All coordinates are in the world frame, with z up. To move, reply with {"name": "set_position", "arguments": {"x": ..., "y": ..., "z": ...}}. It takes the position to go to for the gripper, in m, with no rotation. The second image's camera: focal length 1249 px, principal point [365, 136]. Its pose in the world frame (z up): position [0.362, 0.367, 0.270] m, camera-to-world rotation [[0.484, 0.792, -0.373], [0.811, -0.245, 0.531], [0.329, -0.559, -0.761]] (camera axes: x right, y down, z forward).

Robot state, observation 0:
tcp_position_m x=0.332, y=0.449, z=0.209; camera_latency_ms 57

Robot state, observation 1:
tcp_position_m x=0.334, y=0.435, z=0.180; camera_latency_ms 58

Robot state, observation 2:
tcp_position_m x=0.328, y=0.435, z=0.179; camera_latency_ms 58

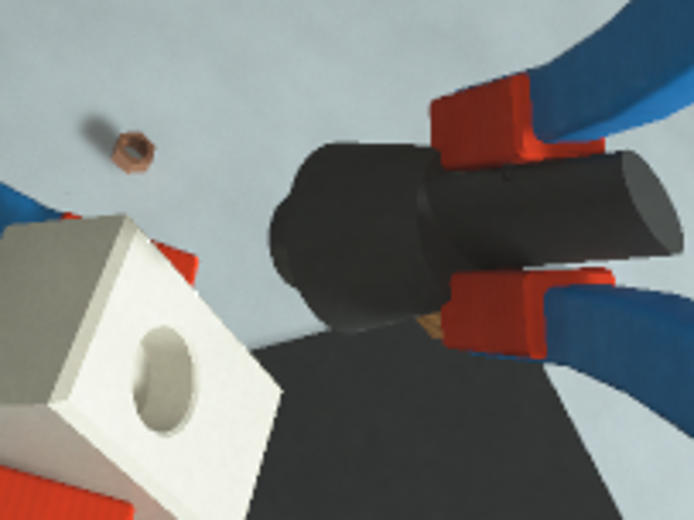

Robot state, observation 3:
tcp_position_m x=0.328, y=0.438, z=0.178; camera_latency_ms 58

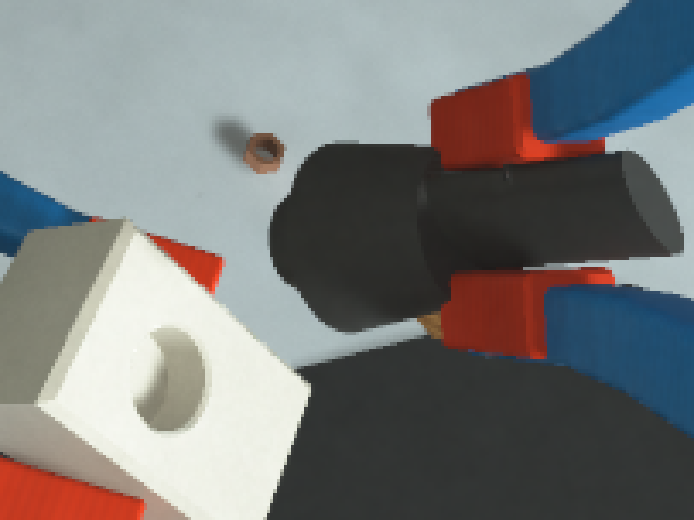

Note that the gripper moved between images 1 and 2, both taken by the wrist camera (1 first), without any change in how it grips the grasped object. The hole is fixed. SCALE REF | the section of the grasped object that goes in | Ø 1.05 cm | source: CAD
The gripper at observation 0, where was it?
x=0.332, y=0.449, z=0.209
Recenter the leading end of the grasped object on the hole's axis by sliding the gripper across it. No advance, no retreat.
{"name": "set_position", "arguments": {"x": 0.339, "y": 0.428, "z": 0.176}}
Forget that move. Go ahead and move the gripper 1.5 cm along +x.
{"name": "set_position", "arguments": {"x": 0.343, "y": 0.438, "z": 0.178}}
